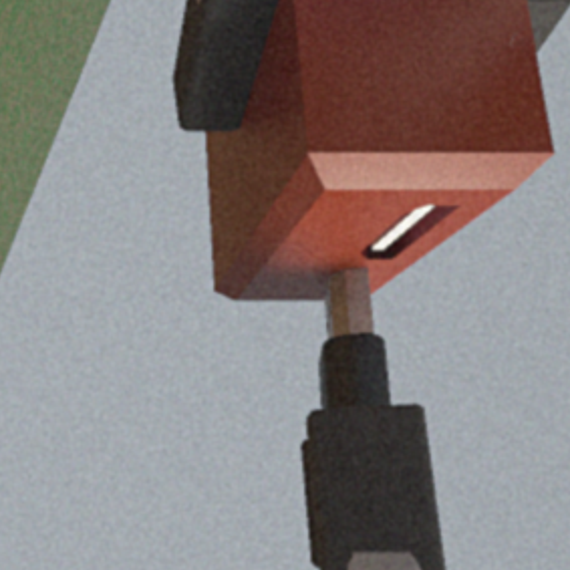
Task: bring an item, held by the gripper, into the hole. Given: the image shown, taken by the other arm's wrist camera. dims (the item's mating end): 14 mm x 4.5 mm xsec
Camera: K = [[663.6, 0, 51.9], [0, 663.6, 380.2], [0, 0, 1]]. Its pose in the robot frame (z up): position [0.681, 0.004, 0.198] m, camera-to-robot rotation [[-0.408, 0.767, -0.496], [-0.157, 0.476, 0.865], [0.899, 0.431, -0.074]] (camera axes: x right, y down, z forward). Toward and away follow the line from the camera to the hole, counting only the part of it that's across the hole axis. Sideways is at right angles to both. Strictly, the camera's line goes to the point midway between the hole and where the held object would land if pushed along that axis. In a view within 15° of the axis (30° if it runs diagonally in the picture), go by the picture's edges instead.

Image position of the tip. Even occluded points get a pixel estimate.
[344, 287]
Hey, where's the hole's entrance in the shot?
[401, 234]
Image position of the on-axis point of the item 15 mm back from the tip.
[352, 394]
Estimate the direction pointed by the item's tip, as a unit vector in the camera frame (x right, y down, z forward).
[0.03, -0.97, 0.24]
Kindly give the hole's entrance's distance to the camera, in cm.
8.8 cm
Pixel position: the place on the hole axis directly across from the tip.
[402, 242]
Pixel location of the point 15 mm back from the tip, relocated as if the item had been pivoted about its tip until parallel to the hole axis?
[354, 394]
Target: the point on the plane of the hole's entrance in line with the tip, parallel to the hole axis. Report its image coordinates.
[343, 281]
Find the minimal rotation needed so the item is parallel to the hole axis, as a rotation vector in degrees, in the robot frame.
[0, -2, 1]
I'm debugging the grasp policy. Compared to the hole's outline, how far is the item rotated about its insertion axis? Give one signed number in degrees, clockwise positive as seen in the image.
-19°
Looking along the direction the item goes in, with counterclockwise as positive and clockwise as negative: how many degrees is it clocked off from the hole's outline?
19°
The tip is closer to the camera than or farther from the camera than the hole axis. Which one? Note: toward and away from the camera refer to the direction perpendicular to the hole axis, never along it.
Farther
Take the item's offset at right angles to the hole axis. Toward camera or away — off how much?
13.1 mm away from the camera.
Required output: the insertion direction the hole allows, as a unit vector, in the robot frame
[-0.86, -0.28, -0.44]
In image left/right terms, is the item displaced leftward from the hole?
Yes
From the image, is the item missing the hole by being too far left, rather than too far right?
Yes
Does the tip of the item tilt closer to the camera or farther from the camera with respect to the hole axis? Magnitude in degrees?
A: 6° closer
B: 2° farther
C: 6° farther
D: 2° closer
B
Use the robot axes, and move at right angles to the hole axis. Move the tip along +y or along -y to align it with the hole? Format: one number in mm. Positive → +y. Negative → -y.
-14.2
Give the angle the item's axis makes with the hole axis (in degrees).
2°
